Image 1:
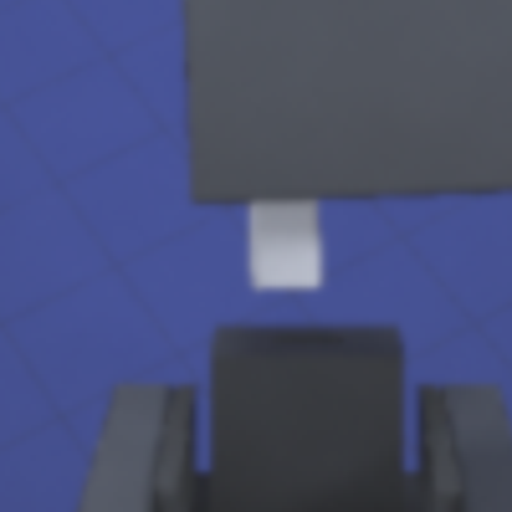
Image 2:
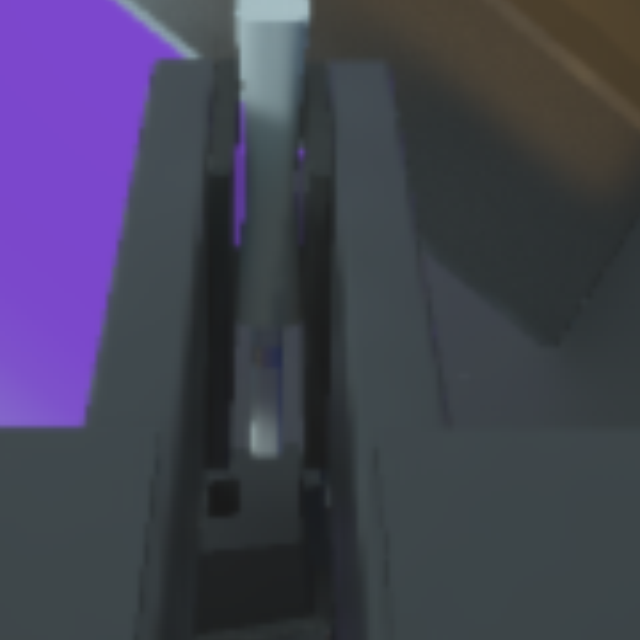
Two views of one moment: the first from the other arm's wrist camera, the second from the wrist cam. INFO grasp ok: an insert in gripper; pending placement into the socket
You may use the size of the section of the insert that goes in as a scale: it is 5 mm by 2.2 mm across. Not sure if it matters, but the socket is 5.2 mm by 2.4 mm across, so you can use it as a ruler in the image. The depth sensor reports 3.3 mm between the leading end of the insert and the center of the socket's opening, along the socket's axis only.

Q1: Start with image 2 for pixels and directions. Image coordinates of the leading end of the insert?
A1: (267, 441)

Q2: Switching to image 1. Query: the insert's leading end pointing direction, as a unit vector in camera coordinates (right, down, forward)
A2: [0.04, 1.00, -0.01]

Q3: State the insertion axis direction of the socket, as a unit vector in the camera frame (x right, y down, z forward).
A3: [0.00, 0.99, 0.11]

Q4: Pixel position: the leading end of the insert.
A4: (287, 286)

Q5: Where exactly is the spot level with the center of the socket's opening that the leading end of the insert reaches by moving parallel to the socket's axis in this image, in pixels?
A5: (287, 330)

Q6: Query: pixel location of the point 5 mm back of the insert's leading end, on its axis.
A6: (284, 217)

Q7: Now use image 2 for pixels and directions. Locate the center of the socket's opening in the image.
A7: (224, 497)

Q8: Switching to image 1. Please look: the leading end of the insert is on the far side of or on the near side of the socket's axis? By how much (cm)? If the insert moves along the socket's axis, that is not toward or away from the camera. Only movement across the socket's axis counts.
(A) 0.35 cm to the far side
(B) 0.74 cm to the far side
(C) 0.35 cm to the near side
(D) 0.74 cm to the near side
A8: A

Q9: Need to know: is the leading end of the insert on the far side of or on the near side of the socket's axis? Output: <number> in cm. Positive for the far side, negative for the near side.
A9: 0.35

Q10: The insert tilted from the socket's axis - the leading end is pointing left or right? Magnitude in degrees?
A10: 2° right

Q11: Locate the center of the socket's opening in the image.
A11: (307, 339)

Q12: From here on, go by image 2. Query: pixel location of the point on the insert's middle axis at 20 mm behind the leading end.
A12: (270, 176)

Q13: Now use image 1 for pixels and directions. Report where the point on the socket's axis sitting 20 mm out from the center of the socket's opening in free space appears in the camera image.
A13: (307, 61)

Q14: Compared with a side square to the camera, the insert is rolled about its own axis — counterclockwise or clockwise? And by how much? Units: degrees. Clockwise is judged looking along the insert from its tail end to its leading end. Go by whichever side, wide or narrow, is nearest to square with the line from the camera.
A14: Hard to tell from this view: somewhere between 20° clockwise and 15° counterclockwise. A closer look or another angle would help.

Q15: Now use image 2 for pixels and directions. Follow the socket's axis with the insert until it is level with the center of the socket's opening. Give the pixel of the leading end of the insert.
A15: (272, 482)

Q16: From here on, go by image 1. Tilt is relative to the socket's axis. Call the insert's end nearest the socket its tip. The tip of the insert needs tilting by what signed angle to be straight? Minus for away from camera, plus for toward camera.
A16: -6°

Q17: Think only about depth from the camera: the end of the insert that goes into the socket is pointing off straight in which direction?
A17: Toward the camera

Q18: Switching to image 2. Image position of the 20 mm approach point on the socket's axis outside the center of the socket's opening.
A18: (193, 239)
